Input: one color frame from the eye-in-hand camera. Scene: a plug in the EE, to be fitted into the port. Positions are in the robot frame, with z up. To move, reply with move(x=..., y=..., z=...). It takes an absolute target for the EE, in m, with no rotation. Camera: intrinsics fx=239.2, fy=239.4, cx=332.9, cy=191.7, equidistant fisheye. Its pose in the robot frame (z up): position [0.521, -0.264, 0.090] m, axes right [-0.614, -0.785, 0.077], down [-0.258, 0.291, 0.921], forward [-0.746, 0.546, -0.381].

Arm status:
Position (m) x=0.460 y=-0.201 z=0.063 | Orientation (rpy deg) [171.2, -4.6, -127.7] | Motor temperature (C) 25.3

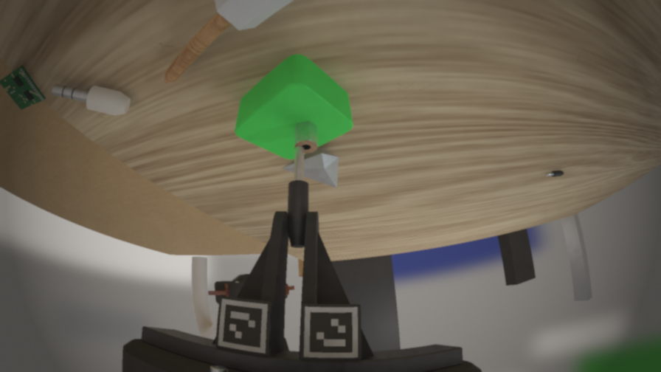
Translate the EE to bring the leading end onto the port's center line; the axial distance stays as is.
move(x=0.458, y=-0.203, z=0.063)
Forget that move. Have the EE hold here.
move(x=0.460, y=-0.201, z=0.063)
